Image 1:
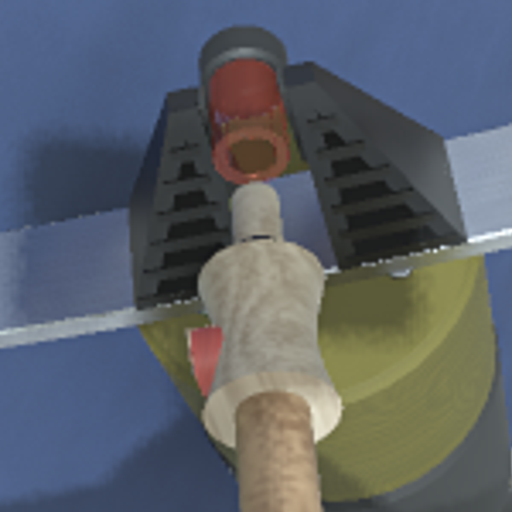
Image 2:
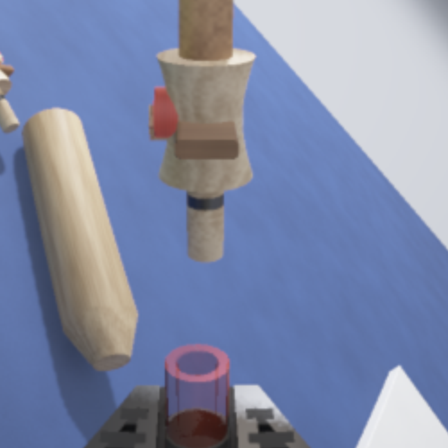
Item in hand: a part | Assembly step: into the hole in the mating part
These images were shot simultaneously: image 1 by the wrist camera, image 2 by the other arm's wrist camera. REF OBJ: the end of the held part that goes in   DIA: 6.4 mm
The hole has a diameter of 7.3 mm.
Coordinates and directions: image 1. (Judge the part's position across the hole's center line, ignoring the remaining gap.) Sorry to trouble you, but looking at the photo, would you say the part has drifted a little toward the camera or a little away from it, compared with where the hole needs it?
toward
